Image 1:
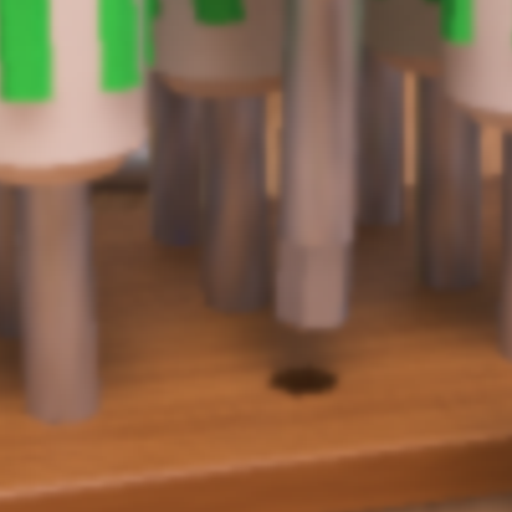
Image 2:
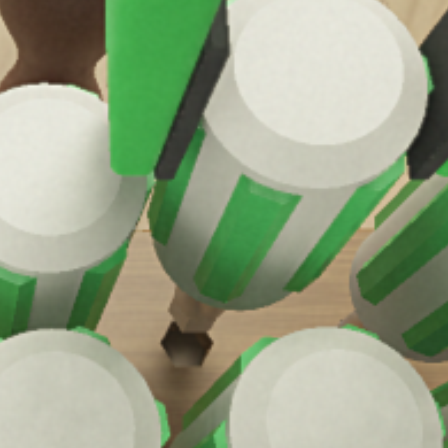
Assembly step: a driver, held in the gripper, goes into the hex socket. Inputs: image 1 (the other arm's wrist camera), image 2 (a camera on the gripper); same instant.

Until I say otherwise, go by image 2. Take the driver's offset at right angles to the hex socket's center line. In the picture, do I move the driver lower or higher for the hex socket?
Move it lower in the picture.
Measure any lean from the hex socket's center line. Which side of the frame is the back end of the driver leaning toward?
Left
